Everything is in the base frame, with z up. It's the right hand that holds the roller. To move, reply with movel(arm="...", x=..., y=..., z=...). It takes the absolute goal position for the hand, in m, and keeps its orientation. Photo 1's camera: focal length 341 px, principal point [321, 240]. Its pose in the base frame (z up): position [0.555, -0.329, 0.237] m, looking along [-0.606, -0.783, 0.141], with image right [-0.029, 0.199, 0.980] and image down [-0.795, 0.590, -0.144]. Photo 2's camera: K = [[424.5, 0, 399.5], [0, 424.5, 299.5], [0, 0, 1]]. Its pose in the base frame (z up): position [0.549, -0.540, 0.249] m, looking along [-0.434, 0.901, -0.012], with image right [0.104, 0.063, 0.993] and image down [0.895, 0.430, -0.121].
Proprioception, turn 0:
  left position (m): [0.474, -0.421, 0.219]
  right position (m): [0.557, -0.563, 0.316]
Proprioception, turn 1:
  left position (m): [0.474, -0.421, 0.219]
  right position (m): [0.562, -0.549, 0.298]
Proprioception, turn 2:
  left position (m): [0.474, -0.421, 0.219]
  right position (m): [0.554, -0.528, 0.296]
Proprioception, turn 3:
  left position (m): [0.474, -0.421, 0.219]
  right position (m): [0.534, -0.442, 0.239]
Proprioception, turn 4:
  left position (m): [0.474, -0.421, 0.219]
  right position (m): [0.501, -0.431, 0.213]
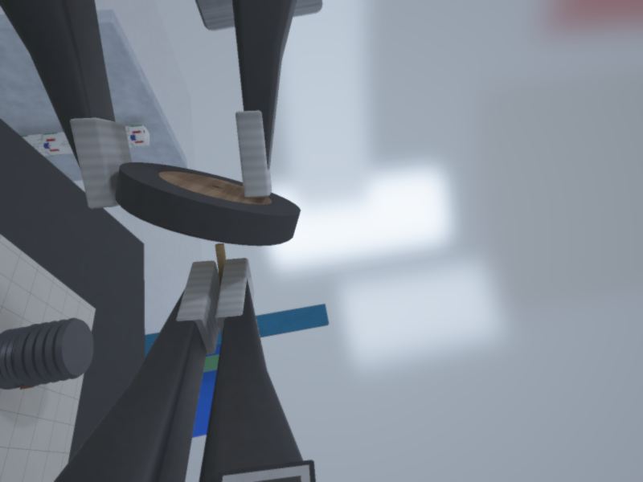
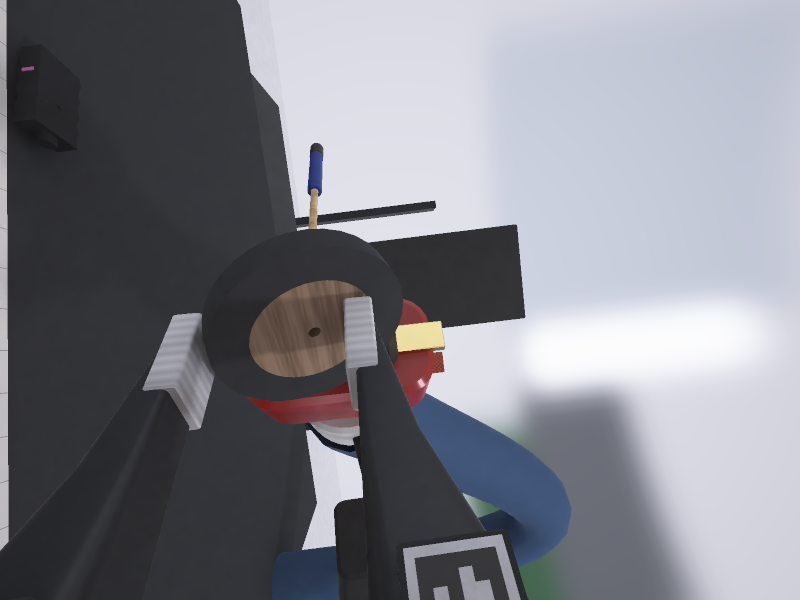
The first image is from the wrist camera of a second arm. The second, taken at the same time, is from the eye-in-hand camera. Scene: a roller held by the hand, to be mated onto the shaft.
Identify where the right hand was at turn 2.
[0.554, -0.528, 0.296]
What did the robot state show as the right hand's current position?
[0.501, -0.431, 0.213]
